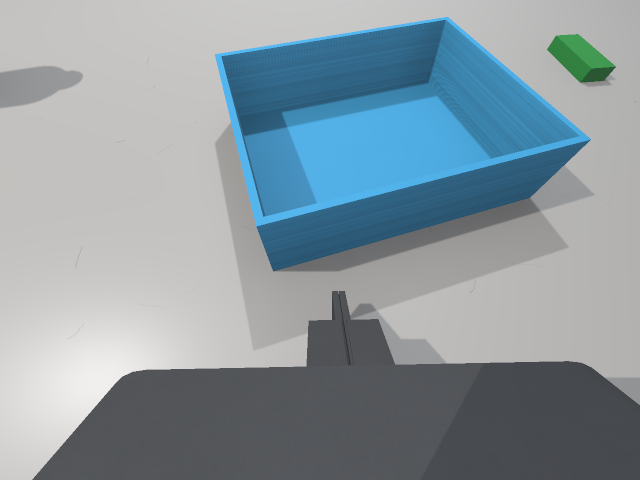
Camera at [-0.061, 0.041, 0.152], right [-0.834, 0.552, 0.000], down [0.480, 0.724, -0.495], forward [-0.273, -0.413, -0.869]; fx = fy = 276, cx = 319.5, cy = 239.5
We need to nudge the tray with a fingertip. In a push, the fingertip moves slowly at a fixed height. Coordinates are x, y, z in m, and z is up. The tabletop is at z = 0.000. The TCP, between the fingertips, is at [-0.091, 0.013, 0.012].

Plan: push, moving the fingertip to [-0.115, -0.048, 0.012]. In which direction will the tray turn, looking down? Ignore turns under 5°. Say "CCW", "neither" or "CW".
CW

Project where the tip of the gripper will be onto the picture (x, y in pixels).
[313, 206]

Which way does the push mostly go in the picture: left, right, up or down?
up

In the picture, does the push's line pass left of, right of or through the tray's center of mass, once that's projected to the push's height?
Left of it

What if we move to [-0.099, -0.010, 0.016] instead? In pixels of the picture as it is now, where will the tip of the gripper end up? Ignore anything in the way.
[326, 264]

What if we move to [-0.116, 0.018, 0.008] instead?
[381, 292]
